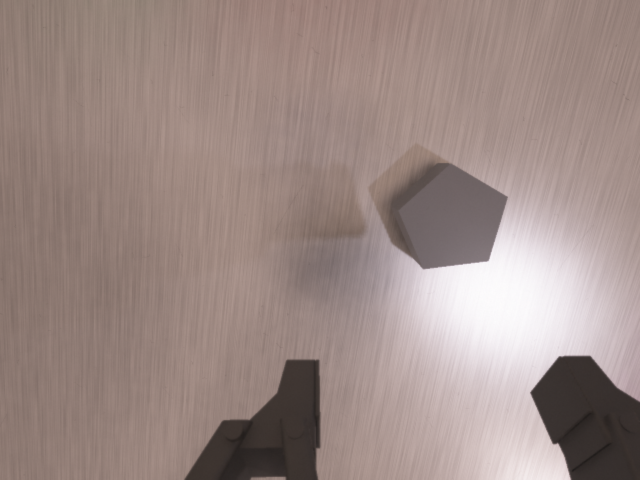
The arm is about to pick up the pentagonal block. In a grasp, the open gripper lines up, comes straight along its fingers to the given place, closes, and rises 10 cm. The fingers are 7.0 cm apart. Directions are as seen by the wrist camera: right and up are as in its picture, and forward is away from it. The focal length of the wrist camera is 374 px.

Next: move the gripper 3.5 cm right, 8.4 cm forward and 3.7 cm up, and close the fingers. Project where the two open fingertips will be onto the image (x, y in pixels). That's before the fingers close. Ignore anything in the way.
(385, 252) and (515, 250)

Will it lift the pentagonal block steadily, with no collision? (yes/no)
yes
